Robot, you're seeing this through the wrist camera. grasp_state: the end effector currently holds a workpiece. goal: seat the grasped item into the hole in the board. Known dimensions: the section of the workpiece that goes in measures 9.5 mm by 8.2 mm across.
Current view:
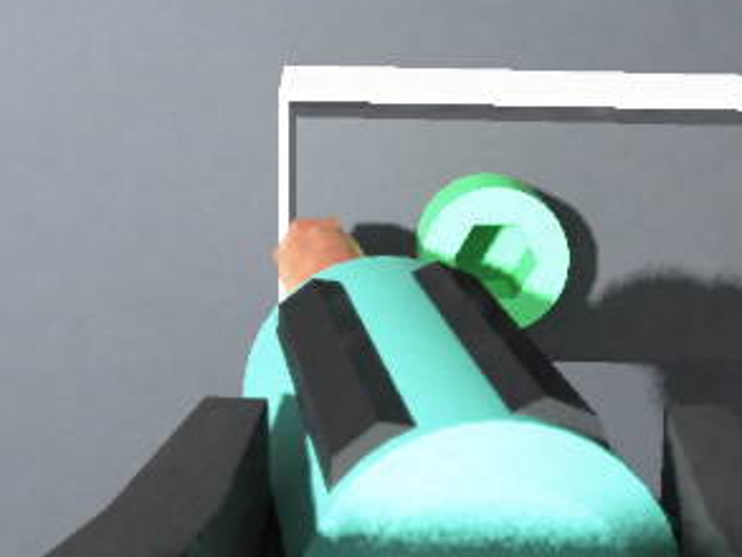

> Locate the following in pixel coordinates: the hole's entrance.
(495, 261)
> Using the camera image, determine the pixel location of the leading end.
(314, 253)
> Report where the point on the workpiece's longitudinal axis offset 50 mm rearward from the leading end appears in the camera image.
(361, 348)
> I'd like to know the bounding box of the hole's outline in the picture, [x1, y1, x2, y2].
[454, 223, 535, 298]
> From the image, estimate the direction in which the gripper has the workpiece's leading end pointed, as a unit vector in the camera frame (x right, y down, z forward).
[-0.16, -0.27, 0.95]
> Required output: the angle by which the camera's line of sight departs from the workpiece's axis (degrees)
11°
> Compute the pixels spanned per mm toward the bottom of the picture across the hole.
8.3
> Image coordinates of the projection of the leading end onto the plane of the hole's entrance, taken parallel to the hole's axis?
(314, 244)
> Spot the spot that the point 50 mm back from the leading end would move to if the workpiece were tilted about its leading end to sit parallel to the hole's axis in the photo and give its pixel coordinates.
(314, 347)
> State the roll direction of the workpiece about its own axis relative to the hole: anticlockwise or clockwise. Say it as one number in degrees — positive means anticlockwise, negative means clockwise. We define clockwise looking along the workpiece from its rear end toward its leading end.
1
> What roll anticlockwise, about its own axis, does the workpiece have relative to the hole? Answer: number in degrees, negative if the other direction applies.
1
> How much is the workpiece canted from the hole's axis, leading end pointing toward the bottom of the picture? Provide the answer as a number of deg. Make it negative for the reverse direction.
0
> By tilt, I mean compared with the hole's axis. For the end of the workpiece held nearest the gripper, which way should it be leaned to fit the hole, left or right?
left
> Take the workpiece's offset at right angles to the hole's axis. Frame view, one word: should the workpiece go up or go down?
down
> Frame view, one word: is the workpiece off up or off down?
up
